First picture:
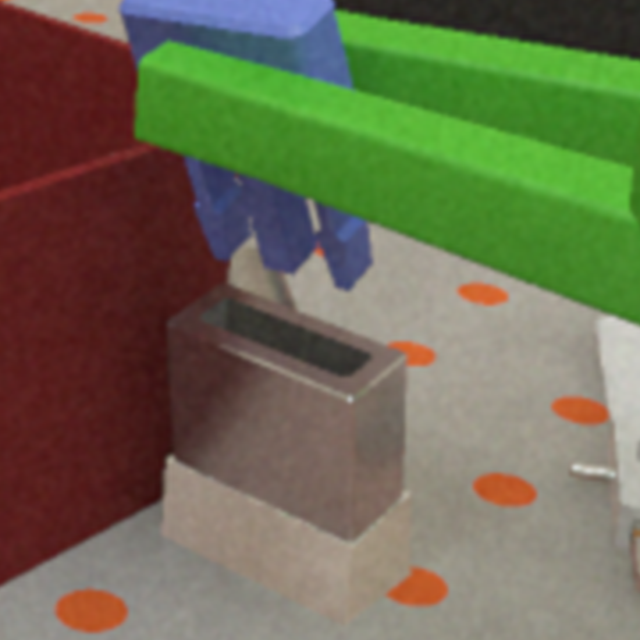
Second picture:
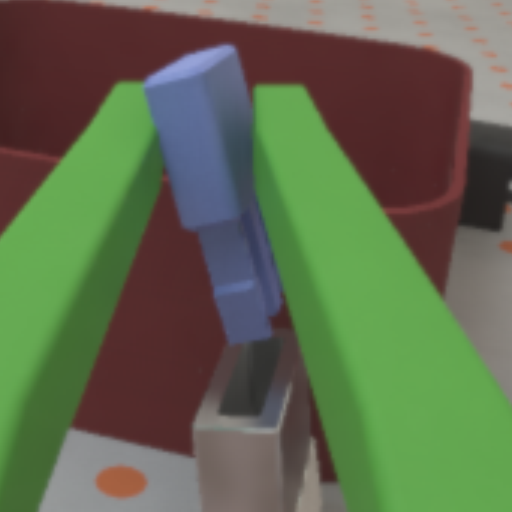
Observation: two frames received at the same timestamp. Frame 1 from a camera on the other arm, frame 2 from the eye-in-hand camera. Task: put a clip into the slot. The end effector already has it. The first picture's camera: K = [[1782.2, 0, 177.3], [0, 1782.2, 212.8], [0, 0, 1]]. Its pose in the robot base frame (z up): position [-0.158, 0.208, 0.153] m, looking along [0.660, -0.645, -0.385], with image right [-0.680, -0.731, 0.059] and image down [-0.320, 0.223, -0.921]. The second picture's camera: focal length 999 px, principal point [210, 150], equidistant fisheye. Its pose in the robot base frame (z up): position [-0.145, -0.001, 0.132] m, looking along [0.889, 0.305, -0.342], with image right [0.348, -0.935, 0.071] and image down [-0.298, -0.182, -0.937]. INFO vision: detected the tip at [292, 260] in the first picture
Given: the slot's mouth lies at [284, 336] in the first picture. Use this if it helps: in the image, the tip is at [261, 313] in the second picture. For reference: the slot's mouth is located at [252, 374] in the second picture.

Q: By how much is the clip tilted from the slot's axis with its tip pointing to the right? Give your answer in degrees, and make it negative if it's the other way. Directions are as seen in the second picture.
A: 11

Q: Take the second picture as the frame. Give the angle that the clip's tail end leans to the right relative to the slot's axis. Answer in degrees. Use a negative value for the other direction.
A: -11

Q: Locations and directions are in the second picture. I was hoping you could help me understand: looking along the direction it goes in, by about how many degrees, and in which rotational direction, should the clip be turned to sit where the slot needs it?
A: 2° clockwise

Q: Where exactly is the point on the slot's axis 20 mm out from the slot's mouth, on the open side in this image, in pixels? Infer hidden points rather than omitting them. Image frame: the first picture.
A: [283, 215]

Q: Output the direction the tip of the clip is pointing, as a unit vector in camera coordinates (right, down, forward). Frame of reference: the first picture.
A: [0.25, 0.79, 0.56]

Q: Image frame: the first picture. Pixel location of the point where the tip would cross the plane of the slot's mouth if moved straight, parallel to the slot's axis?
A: [292, 329]

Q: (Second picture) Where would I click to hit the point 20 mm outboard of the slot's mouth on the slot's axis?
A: [244, 268]

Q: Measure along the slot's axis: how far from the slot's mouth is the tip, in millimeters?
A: 11.8 mm

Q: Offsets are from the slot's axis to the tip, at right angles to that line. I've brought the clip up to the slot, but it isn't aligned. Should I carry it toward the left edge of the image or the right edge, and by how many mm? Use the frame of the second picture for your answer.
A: The left edge, 2.1 mm

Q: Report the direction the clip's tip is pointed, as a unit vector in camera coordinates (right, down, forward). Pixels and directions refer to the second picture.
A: [0.26, 0.95, 0.16]

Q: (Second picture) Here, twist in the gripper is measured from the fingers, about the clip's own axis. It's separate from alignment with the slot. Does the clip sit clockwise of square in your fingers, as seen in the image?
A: Yes

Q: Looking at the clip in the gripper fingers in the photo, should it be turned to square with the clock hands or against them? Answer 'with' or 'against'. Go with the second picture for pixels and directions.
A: against

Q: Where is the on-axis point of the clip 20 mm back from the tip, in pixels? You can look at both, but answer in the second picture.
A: [229, 199]

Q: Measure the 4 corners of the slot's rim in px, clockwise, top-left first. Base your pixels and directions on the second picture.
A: [246, 336], [285, 337], [260, 417], [215, 415]

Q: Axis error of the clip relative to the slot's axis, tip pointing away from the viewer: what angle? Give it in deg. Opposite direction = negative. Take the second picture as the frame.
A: -8

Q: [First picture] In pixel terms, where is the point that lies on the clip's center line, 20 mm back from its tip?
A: [260, 145]

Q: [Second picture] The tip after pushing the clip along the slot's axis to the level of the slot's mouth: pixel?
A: [265, 374]

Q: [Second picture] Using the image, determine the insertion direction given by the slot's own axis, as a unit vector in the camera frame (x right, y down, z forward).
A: [0.08, 0.95, 0.31]
